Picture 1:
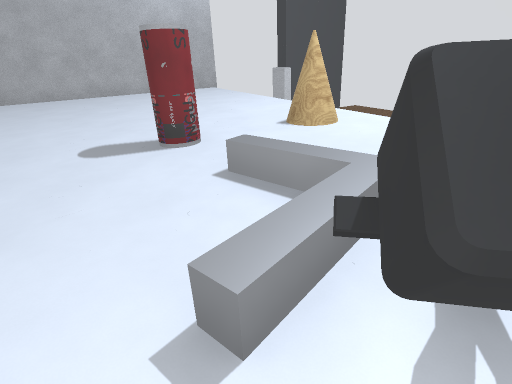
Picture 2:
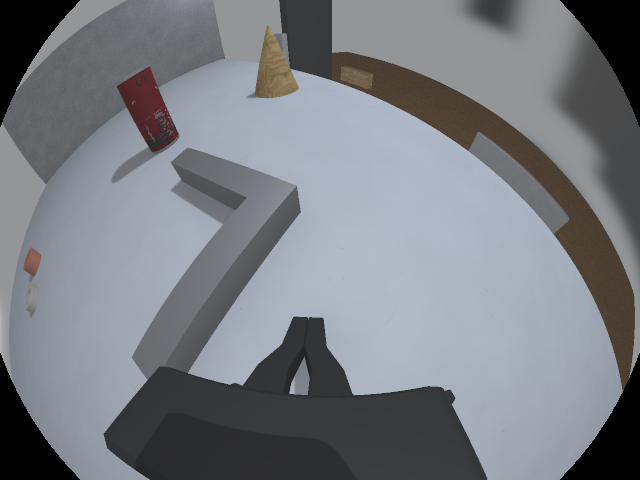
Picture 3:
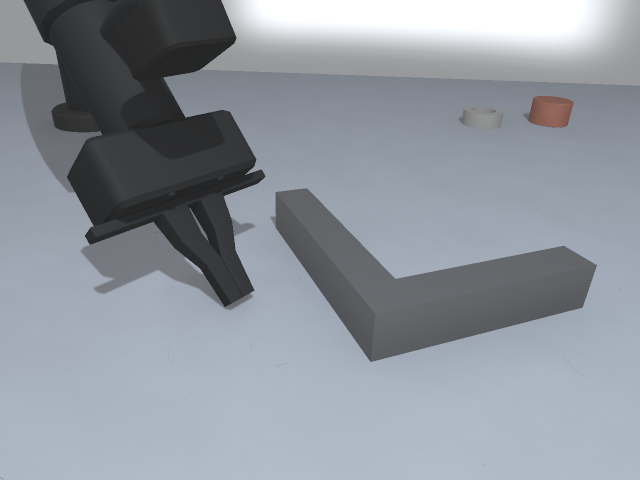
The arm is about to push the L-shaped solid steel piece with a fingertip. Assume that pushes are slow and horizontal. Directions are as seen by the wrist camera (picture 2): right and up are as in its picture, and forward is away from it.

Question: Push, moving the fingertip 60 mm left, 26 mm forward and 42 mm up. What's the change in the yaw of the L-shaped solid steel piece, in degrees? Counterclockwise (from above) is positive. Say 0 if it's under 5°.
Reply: 0
